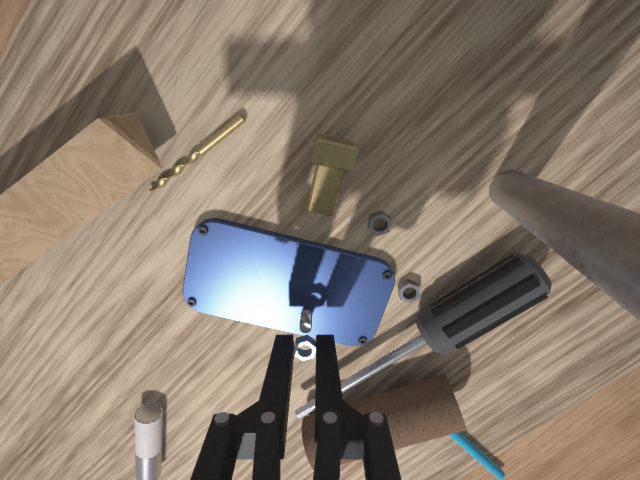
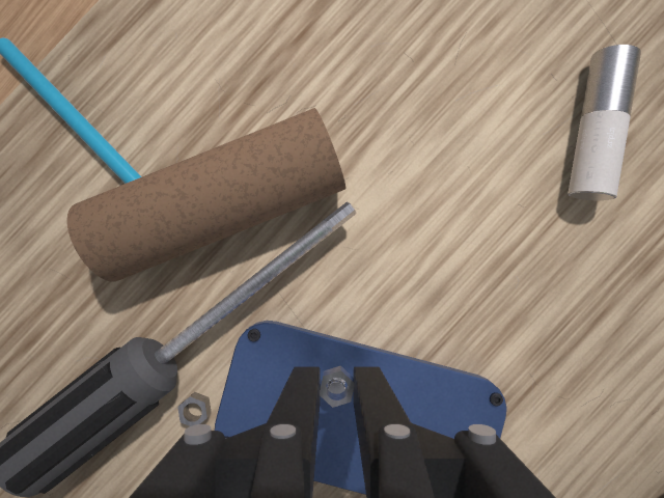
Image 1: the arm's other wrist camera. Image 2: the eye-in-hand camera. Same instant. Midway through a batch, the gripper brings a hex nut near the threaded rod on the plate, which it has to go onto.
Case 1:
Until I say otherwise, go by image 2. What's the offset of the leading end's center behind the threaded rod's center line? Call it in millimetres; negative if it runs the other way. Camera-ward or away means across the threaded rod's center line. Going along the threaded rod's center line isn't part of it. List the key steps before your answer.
Image 2: leading end at [336, 383], threaded rod at [336, 390]
Image 1: leading end at [305, 344], threaded rod at [305, 328]
Let g be the gap along the axis, d the offset away from image 2's camera, and s the offset to the right in image 2
s ≈ 0.2 mm
In image 2 it looks -2.2 mm out along the axis: 0.34 g + 0.94 d = -2.2
In image 1 it looks 6.9 mm out along the axis: 0.58 g - 0.81 d + 0.1 s = 6.9
Solving: g = 5.7 mm, d = -4.4 mm
So: -4.4
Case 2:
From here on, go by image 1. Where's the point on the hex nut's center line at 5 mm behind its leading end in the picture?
[304, 351]
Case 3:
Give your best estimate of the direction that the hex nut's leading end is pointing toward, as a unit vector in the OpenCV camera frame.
[0.00, -0.38, 0.93]
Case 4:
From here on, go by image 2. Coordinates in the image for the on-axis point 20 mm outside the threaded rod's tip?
[337, 417]
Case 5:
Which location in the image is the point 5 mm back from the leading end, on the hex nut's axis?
[336, 388]
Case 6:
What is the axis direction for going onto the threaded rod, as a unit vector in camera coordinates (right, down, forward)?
[0.00, 0.00, 1.00]
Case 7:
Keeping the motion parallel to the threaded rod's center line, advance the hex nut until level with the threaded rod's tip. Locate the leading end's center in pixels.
[336, 376]
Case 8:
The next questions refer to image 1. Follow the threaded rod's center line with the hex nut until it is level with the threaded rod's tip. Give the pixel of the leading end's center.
[305, 336]
